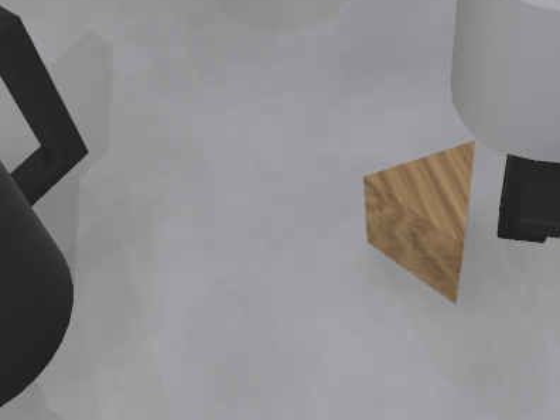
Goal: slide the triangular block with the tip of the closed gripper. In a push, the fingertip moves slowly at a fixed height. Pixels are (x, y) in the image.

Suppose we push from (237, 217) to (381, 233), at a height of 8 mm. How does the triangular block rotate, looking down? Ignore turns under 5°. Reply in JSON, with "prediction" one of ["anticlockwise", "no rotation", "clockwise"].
{"prediction": "no rotation"}
